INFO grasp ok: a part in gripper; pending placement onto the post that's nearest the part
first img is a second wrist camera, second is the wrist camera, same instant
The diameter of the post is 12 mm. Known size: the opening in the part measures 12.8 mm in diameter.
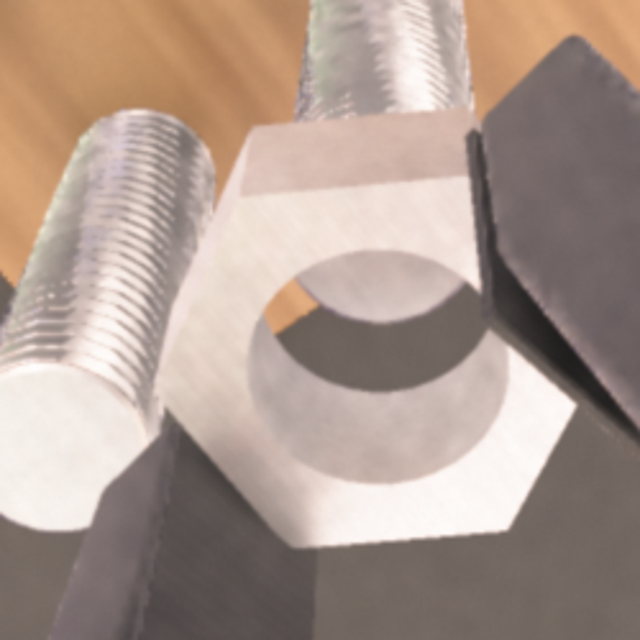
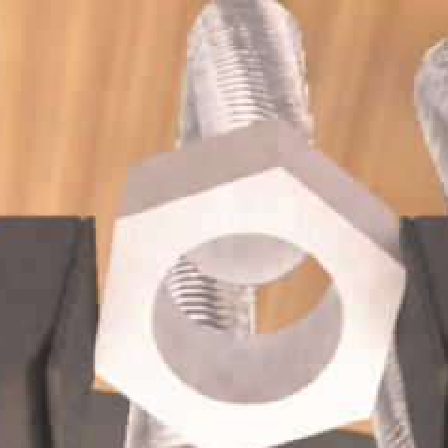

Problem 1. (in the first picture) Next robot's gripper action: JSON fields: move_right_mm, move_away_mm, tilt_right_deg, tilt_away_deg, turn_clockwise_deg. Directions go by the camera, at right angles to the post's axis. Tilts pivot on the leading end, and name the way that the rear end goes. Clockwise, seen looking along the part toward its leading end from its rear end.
{"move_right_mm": 0.0, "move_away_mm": -0.2, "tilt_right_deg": 0, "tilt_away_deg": 0, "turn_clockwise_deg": 0}
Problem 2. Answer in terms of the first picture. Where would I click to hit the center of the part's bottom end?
[379, 285]
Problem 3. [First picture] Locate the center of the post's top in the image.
[380, 233]
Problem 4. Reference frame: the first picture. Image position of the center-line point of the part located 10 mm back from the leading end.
[378, 368]
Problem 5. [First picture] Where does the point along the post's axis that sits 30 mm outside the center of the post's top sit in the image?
[372, 500]
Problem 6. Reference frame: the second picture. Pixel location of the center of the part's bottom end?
[247, 257]
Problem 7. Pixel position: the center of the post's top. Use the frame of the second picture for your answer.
[245, 220]
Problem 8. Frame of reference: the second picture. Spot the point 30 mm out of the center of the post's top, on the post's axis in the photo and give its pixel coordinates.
[247, 426]
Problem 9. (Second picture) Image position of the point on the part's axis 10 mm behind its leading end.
[247, 320]
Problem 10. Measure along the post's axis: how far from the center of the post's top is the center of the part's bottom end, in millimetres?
6.9 mm
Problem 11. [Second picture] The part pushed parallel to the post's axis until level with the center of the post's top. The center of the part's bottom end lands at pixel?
[247, 219]
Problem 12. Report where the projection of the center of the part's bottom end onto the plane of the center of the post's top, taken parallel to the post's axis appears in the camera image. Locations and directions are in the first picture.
[380, 236]
